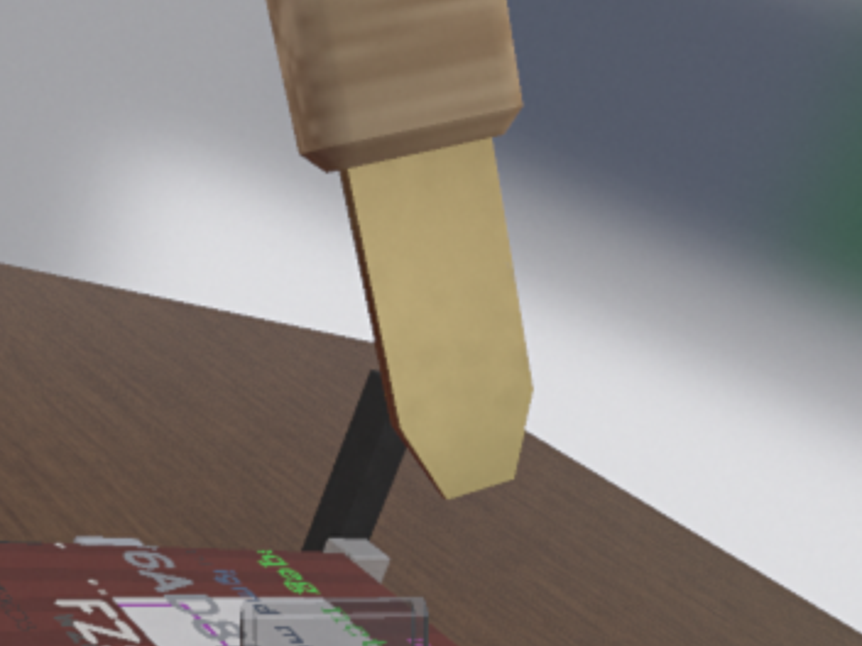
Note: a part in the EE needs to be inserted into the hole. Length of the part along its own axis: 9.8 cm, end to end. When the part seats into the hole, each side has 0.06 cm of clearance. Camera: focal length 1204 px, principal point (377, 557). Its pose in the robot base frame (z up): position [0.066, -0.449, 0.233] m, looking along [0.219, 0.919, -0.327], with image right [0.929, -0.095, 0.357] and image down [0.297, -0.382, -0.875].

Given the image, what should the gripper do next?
Swing the part's tail end 12° right and 3° away from the camera, pivoting on its leading end. Twist it 18° clockwise, as seen from its tail end. Shift the part 13.5 mm left and 5.4 mm toward the camera. Then push it straight in.
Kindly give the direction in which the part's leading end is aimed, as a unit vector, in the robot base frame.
[0.53, -0.09, -0.84]
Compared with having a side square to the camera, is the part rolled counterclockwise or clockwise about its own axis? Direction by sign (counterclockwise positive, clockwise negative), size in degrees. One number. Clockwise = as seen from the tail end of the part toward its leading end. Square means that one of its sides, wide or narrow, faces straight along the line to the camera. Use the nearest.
23
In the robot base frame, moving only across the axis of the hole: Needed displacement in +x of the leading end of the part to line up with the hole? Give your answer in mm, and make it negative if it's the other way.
-13.4
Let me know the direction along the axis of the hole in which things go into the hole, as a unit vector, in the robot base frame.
[0.35, -0.12, -0.93]
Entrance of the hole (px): (334, 608)
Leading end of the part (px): (478, 488)
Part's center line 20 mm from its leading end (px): (439, 278)
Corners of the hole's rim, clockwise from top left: (254, 603), (412, 600), (415, 612), (253, 615)
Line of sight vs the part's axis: 74°
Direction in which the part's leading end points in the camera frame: [0.20, 0.93, 0.31]
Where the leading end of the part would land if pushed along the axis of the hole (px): (475, 592)
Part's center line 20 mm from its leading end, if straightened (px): (483, 273)
